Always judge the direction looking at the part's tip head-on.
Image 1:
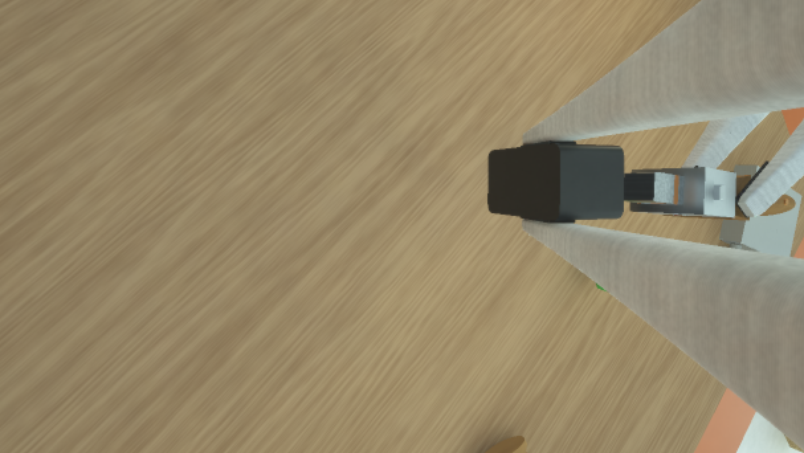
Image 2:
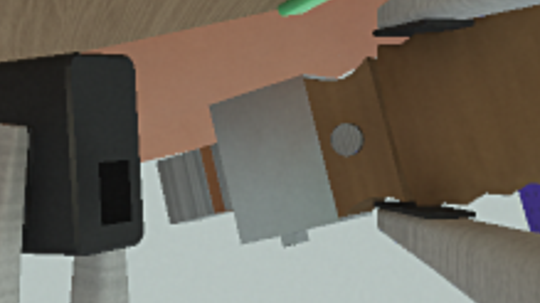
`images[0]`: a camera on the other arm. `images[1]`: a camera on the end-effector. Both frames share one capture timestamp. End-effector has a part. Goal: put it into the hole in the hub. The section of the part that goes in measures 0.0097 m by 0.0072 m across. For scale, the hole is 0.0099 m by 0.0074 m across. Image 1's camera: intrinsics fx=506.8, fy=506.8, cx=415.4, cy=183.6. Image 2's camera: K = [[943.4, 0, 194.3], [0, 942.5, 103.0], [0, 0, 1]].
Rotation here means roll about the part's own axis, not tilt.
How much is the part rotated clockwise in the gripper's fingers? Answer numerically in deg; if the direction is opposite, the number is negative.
-0.8
